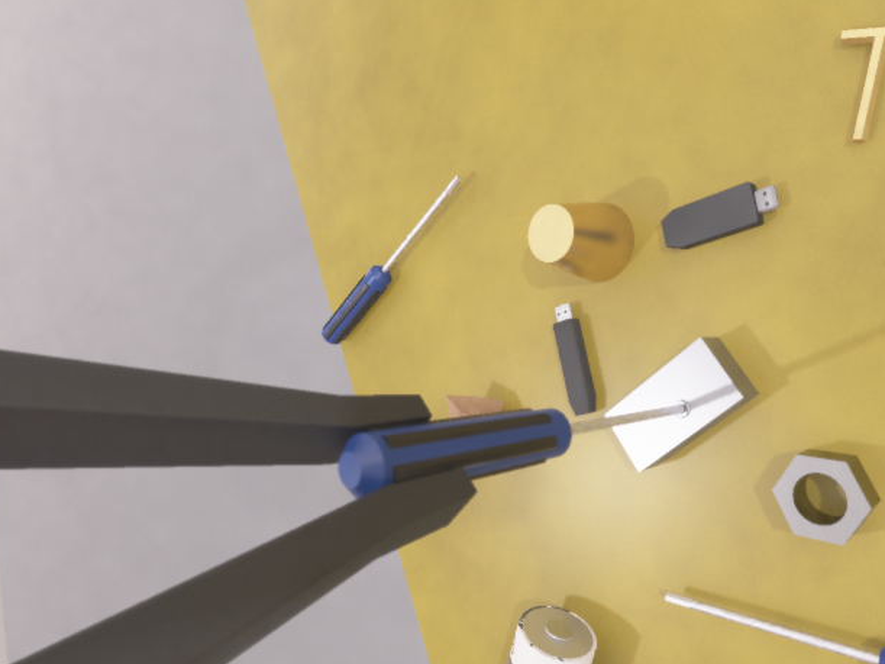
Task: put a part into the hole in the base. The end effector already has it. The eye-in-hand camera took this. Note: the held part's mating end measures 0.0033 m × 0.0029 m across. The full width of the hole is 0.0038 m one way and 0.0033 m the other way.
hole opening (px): (680, 409)
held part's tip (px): (680, 409)
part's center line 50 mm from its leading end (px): (604, 423)
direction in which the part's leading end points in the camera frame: [0.61, 0.02, 0.79]
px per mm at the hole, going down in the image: 2.9
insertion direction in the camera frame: [0.63, 0.00, 0.78]
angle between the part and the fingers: 2 deg
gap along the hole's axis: 1.2 mm
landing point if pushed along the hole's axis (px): (681, 408)
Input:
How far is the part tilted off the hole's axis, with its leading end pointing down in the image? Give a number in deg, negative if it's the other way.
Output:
1
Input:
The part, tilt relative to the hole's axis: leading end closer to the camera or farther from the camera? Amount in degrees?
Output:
farther, 1 deg
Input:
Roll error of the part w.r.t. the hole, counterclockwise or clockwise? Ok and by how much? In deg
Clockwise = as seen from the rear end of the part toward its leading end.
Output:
Can't tell exactly from this view: somewhere between 13 deg clockwise and 28 deg counterclockwise. A closer look or another angle would help.
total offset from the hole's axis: 0.6 mm
